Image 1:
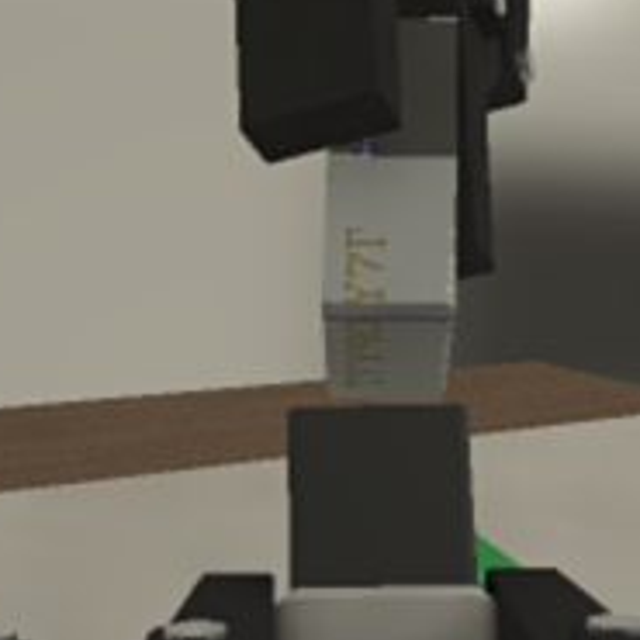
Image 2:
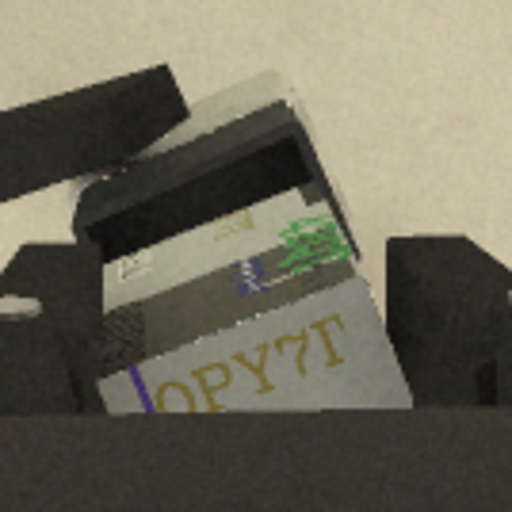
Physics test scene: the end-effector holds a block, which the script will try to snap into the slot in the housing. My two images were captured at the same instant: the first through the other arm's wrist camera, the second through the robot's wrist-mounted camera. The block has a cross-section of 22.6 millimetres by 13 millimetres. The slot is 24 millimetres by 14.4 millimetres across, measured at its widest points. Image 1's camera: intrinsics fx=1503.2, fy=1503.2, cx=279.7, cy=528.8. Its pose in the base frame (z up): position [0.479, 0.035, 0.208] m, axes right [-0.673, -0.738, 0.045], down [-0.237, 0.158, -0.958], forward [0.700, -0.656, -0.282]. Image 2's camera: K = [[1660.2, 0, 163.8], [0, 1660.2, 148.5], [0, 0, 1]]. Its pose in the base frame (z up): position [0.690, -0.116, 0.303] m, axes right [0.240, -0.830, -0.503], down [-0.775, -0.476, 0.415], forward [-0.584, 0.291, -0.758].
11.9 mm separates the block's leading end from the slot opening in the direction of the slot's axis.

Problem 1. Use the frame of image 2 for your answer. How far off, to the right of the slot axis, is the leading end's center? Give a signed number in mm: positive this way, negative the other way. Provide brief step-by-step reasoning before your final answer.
Leading end at [231, 282], slot at [216, 242]
Gap along the axis ≈ 11.9 mm
Pushed straight in, it lands at [226, 257]
Its miss has a component of 10.4 px right
Scale that way ≈ 9.5 px/mm
Offset = 10.4 / 9.5 = 1.1 mm
Answer: 1.1
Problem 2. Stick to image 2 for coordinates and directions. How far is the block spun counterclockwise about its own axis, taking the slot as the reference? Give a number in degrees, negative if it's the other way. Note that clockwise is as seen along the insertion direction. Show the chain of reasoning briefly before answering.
Across its leading end, its midline runs from [125, 325] to [338, 240]
Matched to the slot, that would run from [126, 329] to [337, 236]
So it's rolled about 2° clockwise
Answer: -2
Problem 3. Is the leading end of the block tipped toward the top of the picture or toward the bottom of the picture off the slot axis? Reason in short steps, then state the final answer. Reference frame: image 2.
Leading end at [231, 282]
30 mm back along its center line: [255, 386]
If it were straight, that would be at [247, 366]
The difference has a component of 19.6 px toward the bottom of the picture
At about 12.05 px/mm, that's 19.6 / 12.05 = 1.6 mm
Its rear end leans asin(1.6 / 30) = 3° that way, so its leading end points toward the top of the picture
Answer: Up
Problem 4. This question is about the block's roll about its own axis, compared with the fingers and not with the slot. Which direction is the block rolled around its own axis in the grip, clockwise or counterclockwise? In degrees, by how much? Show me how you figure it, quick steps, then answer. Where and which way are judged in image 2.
Across its leading end, its midline runs from [125, 325] to [338, 240]
Square in the fingers, that would run from [116, 285] to [346, 280]
So it's rolled about 21° counterclockwise
Answer: Counterclockwise, 21°
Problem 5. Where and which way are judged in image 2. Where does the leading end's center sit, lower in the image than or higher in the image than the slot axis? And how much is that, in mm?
Lower, 1.6 mm
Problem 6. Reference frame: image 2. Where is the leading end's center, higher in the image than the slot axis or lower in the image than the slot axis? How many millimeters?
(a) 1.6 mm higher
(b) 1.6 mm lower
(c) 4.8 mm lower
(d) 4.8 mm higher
b
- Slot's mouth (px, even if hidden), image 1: [372, 459]
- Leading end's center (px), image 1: [386, 354]
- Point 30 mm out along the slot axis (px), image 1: [363, 203]
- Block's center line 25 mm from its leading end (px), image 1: [391, 149]
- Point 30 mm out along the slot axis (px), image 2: [228, 311]
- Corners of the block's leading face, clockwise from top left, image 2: [99, 266], [314, 180], [362, 299], [150, 383]
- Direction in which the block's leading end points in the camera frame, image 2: [-0.02, -0.20, 0.98]
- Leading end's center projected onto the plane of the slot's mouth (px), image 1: [390, 460]
